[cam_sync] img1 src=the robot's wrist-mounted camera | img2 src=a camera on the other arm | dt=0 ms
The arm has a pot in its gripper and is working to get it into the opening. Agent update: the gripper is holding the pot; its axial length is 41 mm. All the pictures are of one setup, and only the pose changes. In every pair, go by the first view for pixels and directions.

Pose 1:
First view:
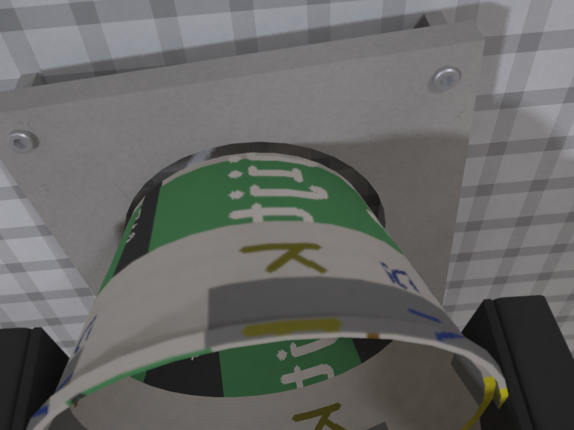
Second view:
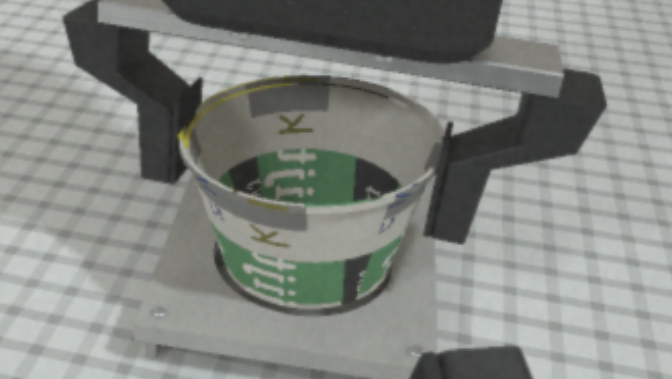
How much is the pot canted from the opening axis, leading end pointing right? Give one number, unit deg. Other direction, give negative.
-4

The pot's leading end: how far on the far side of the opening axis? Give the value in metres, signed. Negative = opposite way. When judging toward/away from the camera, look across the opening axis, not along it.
-0.0025

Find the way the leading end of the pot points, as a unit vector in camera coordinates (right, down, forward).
[-0.14, -0.74, 0.66]

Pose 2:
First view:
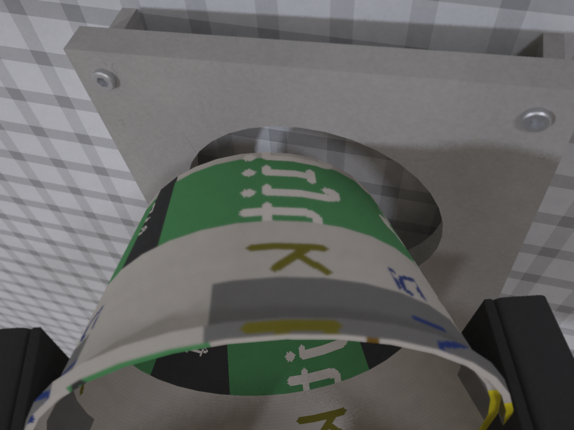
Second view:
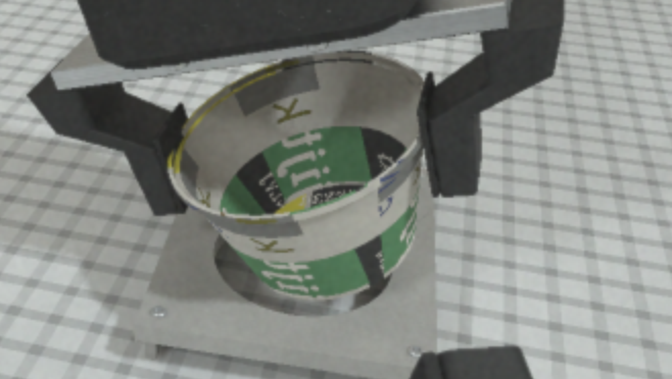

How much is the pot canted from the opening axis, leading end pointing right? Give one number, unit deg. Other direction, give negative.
-17

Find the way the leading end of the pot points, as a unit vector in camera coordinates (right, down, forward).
[-0.07, -0.74, 0.67]

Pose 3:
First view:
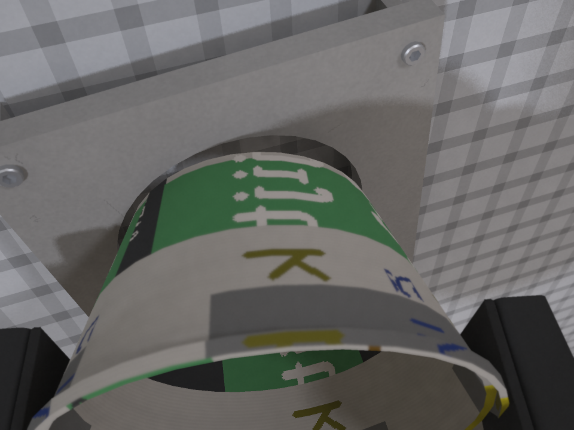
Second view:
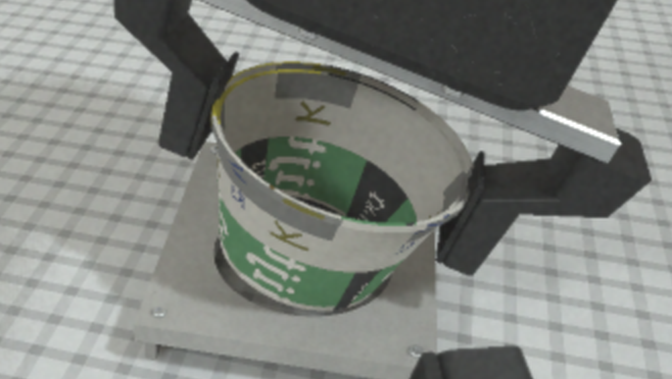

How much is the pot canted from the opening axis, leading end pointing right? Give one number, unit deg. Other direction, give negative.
11

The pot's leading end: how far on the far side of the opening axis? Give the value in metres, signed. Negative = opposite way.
-0.0048

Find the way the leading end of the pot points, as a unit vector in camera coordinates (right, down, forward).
[-0.11, -0.76, 0.64]

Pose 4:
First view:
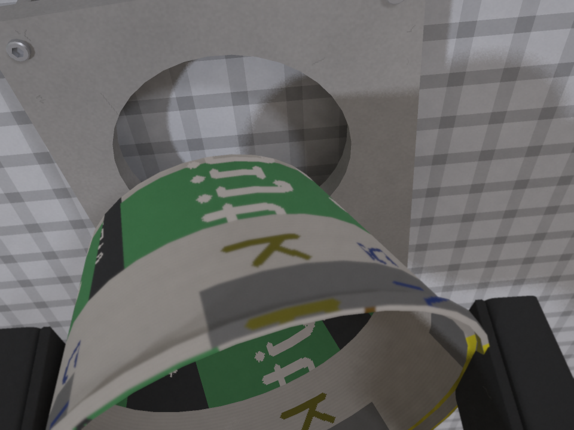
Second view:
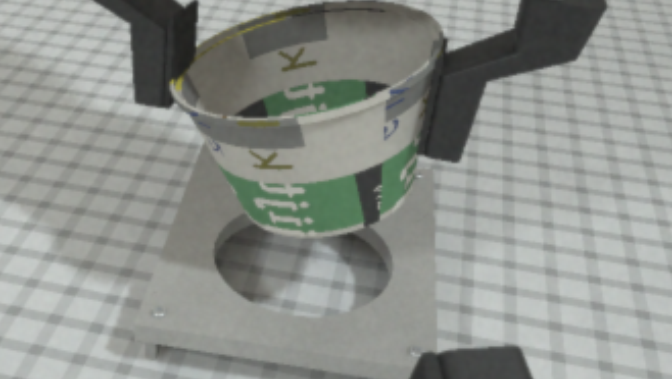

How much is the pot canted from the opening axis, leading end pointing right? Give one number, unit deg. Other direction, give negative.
-15

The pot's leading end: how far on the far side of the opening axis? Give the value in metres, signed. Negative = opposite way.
0.0022

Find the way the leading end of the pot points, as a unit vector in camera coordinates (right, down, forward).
[-0.32, -0.70, 0.64]

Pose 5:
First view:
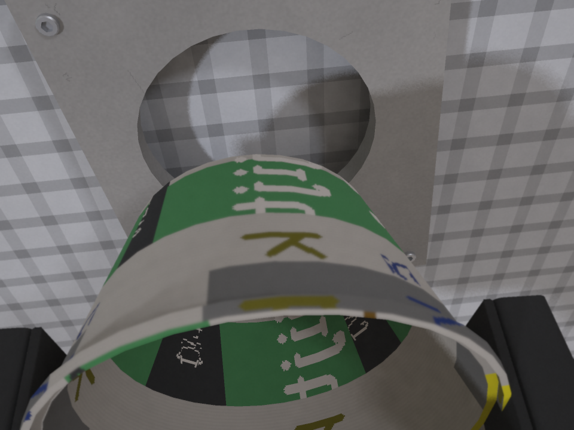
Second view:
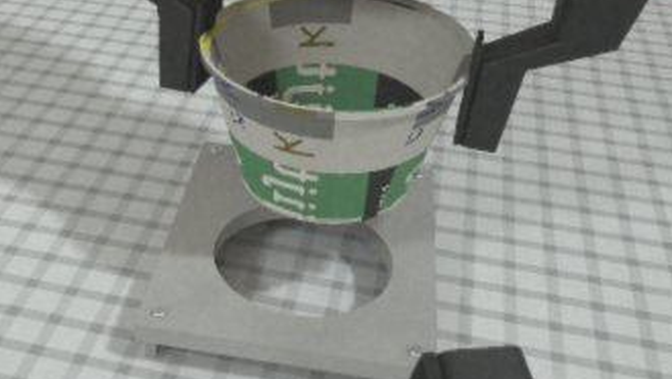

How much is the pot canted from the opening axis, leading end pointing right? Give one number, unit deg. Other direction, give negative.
-1

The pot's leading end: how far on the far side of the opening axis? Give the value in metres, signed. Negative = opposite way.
0.0072

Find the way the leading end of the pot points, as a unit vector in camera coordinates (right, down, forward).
[-0.11, -0.69, 0.71]
